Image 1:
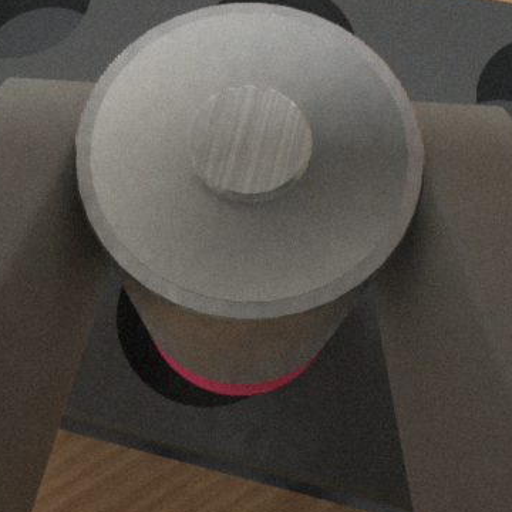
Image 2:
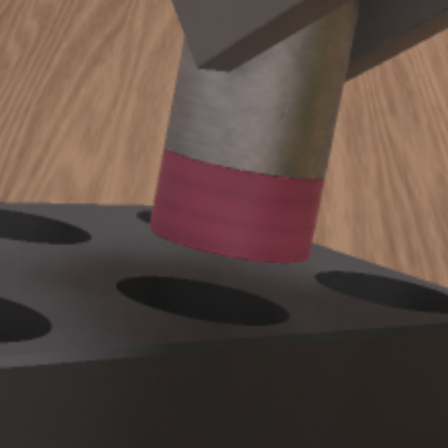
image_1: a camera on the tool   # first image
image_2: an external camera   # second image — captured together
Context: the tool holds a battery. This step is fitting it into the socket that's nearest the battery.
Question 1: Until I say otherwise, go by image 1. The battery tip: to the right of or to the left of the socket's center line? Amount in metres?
0.0046 m right
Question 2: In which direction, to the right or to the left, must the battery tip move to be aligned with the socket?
left
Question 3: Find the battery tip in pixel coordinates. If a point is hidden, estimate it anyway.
[238, 300]
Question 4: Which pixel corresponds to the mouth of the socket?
[207, 313]
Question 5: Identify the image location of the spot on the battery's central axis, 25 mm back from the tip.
[242, 247]
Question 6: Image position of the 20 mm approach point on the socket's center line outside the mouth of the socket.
[203, 278]
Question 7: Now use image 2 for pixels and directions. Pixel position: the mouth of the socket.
[203, 299]
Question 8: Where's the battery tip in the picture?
[228, 243]
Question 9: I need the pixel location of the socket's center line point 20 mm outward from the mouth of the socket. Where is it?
[225, 176]
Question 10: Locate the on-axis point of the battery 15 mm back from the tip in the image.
[246, 151]
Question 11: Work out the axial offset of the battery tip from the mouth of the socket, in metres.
0.0089
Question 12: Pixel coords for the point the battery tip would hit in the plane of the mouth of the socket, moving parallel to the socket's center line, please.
[218, 297]
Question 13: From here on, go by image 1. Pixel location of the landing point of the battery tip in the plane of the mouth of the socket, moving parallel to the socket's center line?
[237, 314]
